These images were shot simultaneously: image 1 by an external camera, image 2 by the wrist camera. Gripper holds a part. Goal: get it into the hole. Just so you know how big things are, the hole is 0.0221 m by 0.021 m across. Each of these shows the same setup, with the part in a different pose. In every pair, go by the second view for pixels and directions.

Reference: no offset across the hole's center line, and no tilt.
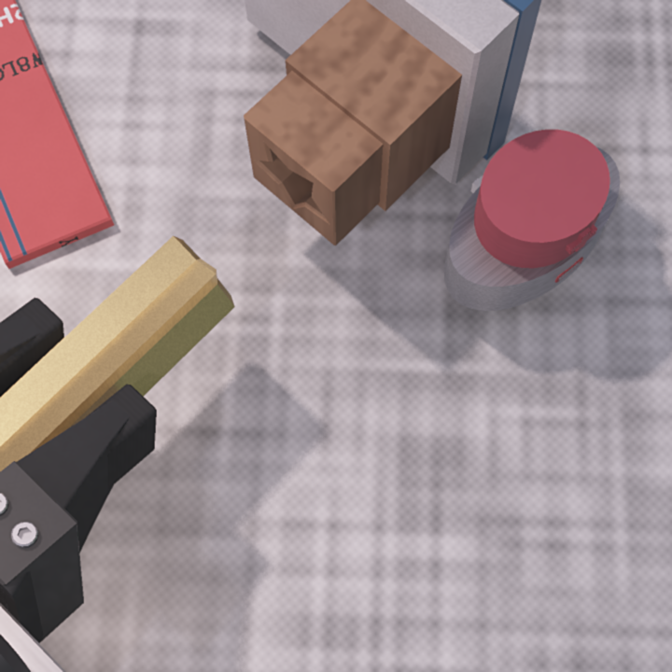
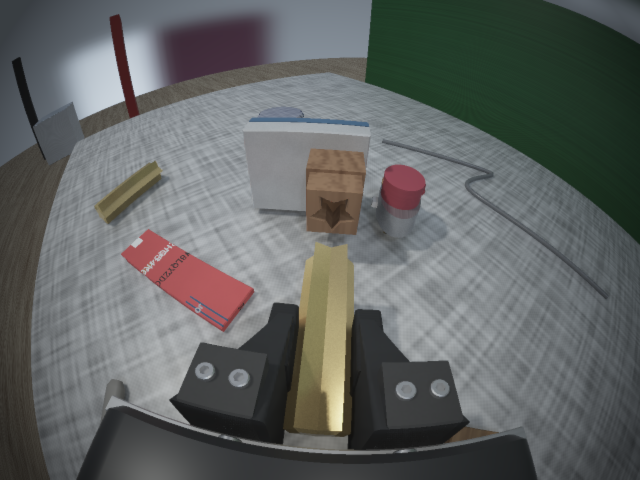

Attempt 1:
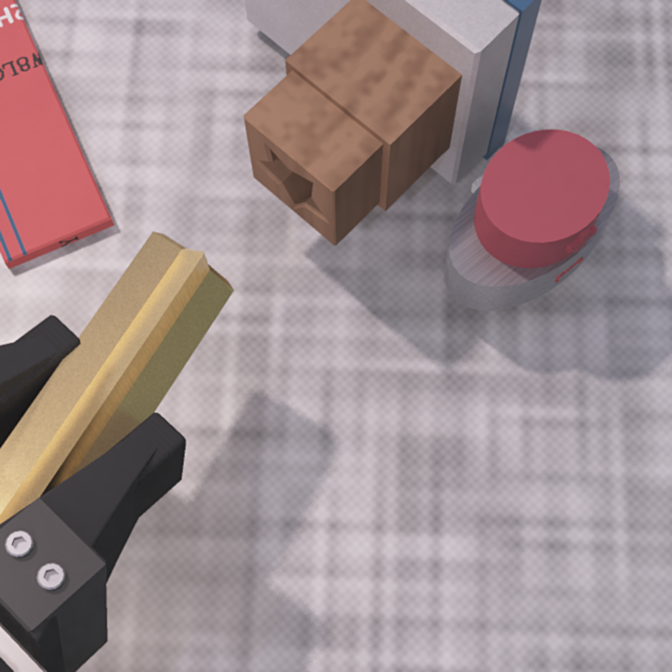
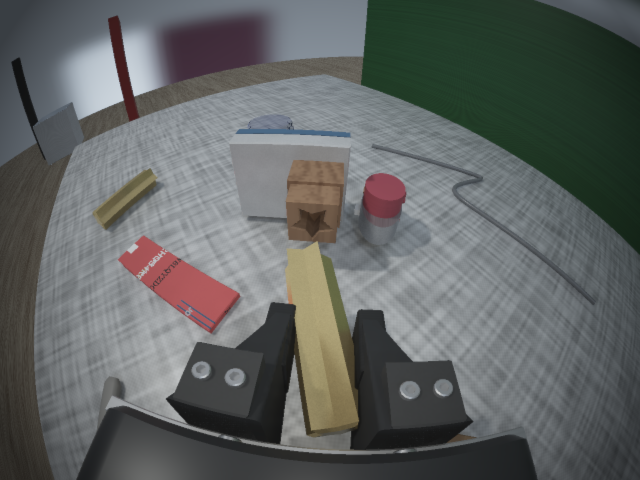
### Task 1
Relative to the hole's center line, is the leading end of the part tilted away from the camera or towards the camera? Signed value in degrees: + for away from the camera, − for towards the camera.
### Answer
4
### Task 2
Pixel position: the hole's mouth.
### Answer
(312, 223)
